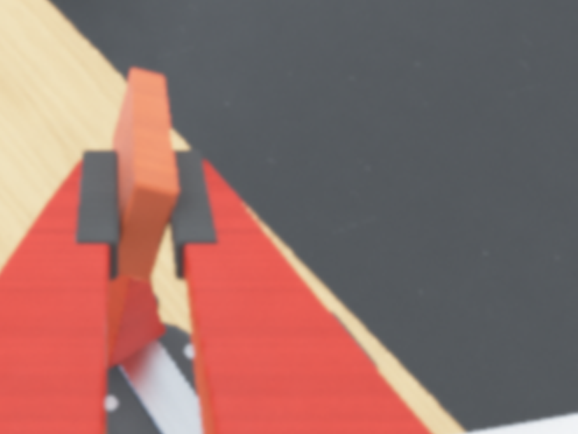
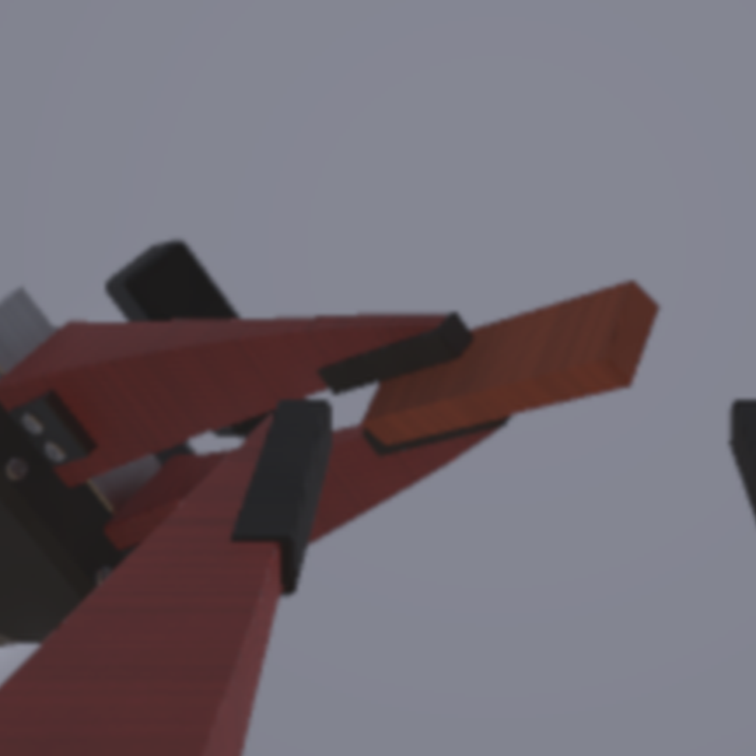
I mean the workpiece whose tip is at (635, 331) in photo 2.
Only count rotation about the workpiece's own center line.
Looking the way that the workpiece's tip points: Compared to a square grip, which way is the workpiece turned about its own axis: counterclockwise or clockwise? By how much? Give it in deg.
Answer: Clockwise, 15.1°
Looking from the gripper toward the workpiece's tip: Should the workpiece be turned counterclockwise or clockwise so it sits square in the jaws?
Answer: Counterclockwise
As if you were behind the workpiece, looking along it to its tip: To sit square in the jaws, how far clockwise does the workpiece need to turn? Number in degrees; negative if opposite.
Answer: -15.1
